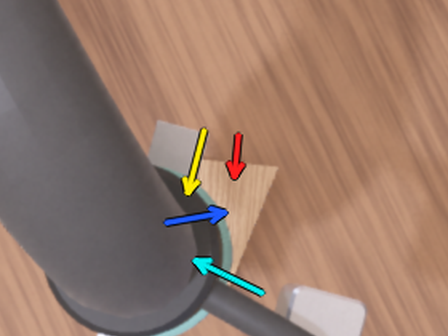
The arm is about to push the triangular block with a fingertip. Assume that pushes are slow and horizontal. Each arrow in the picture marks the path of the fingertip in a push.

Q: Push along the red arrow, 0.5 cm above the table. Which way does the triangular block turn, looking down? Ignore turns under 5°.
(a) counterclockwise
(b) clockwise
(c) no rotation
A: c
